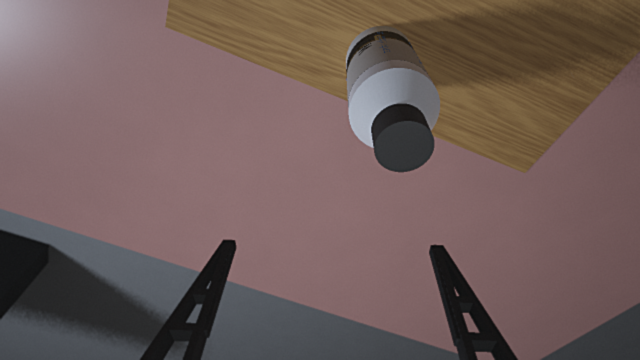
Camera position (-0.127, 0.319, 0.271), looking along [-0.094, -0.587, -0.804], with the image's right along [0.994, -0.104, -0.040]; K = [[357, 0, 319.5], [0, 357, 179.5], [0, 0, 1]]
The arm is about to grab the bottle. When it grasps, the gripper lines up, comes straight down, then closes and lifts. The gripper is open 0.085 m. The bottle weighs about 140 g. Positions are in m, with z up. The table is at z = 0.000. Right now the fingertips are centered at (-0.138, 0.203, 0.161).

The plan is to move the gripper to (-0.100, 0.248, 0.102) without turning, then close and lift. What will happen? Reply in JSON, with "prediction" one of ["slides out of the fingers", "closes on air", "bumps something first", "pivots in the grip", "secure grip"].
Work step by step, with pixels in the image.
Open fingertips: (315, 87) and (490, 88)
Their height above the table: 0.102 m
Way in: clear.
Between the pads: nothing. They close 0.001 m to the side of it.
Answer: {"prediction": "closes on air"}

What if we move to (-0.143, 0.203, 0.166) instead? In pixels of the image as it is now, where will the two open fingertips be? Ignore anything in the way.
(223, 251) and (420, 256)

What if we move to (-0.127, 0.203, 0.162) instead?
(261, 244) and (457, 249)
